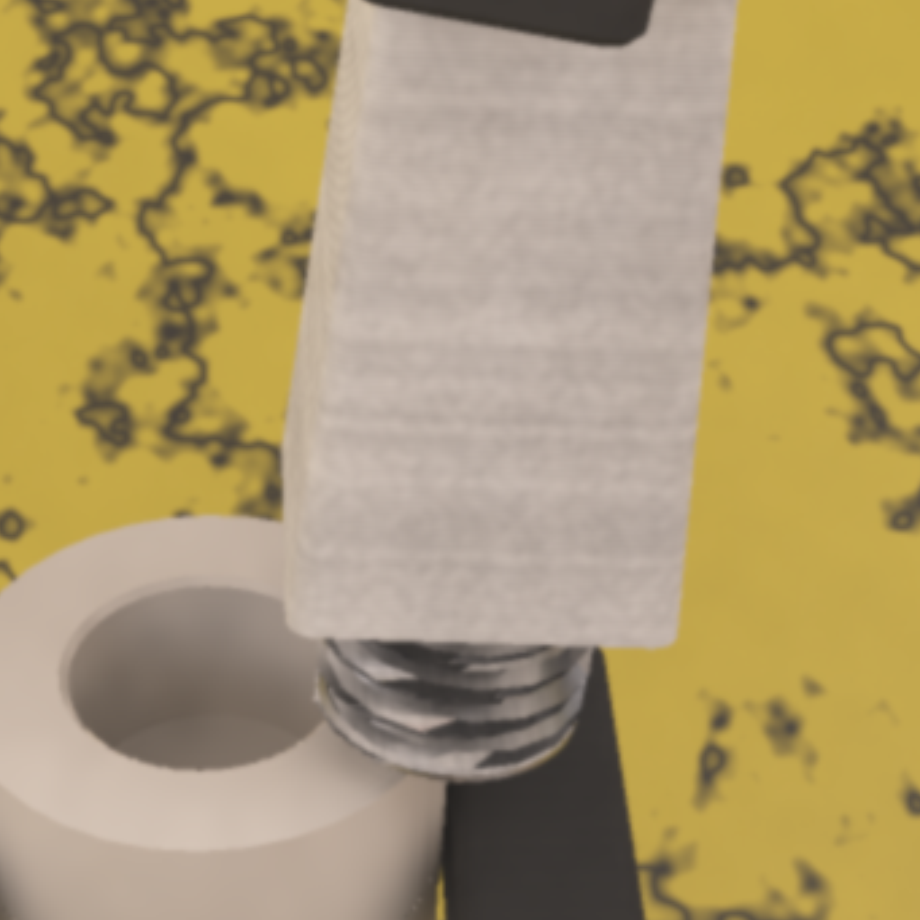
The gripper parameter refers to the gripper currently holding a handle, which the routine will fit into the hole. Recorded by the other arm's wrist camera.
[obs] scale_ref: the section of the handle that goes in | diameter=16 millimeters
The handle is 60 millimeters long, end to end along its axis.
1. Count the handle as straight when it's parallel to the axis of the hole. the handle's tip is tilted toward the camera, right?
yes

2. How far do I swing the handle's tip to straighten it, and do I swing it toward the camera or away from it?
4.6°, away from the camera

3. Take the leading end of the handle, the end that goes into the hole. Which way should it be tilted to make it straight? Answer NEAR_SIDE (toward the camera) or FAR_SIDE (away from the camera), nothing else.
FAR_SIDE

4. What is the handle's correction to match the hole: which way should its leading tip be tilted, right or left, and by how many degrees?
Right, 3.0 degrees

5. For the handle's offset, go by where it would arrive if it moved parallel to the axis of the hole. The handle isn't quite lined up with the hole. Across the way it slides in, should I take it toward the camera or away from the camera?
away

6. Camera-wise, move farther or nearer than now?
Farther

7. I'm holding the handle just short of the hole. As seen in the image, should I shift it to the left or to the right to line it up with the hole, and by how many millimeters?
To the left, 14.6 mm

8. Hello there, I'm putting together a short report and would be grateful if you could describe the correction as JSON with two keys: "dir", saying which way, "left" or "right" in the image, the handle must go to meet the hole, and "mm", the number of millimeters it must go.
{"dir": "left", "mm": 14.6}

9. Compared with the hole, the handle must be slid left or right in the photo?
Left
